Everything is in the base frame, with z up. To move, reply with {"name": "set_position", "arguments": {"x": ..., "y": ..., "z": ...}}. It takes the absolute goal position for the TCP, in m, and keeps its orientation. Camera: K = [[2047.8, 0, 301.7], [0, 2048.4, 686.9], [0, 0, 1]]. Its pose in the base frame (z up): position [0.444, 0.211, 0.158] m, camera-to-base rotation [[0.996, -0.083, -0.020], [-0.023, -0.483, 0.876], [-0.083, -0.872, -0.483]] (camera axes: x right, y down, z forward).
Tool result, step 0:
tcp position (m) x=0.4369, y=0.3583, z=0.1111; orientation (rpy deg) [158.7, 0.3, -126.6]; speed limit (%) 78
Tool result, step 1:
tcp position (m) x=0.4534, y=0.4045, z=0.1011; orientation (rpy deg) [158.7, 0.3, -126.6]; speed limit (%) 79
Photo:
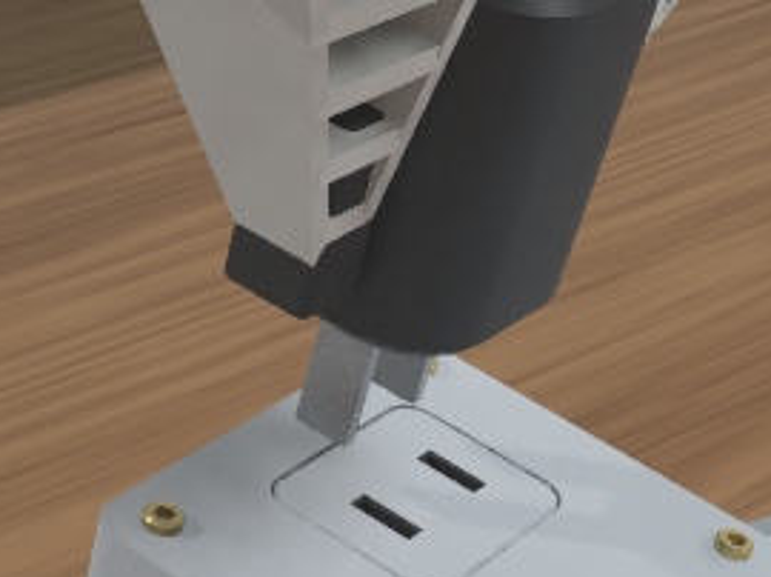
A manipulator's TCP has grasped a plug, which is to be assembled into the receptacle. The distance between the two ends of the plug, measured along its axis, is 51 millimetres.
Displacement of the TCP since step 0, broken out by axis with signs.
x=0.0165, y=0.0462, z=-0.0100
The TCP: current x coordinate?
0.4534 m
